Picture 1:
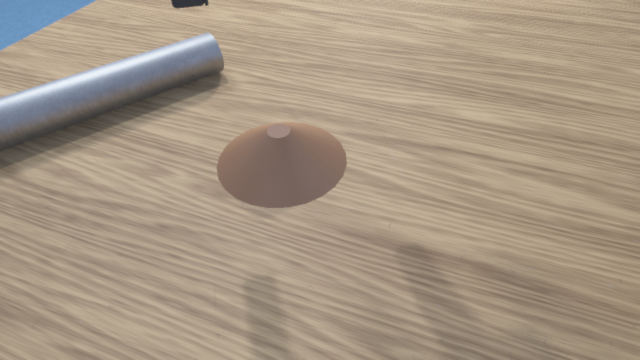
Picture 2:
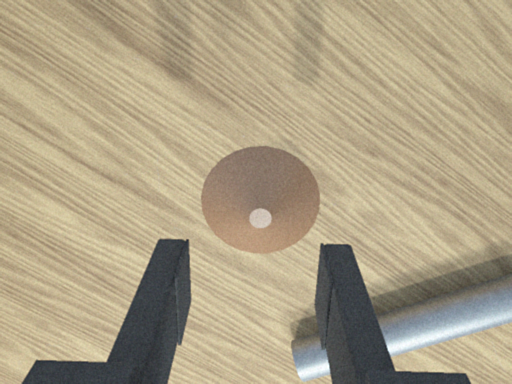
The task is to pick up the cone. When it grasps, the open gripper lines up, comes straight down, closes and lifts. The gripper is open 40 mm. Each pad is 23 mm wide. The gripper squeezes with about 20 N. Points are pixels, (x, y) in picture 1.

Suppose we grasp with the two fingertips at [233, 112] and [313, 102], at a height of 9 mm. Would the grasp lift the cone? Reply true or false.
false
